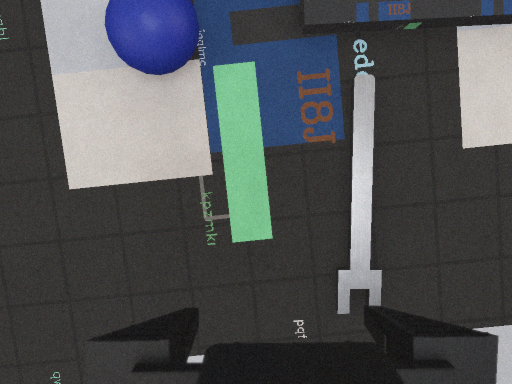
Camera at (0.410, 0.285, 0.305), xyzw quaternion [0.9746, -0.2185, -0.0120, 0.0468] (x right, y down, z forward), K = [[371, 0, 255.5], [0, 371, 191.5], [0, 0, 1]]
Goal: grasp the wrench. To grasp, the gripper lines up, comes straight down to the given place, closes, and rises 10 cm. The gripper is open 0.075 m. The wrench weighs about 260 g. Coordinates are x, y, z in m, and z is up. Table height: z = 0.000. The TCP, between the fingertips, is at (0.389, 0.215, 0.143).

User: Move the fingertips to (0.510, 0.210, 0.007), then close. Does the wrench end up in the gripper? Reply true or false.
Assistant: false

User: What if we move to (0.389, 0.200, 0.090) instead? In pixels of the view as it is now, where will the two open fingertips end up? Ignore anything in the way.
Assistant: (223, 300) and (348, 299)

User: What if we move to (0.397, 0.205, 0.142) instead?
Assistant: (223, 327) and (387, 325)

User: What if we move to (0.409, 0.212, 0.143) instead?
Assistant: (241, 304) and (406, 302)

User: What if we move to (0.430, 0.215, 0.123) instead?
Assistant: (276, 265) and (425, 263)

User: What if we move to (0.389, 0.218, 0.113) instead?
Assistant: (205, 287) and (345, 286)

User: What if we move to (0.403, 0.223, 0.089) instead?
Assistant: (228, 256) and (353, 255)

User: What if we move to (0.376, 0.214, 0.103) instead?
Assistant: (189, 297) and (322, 296)
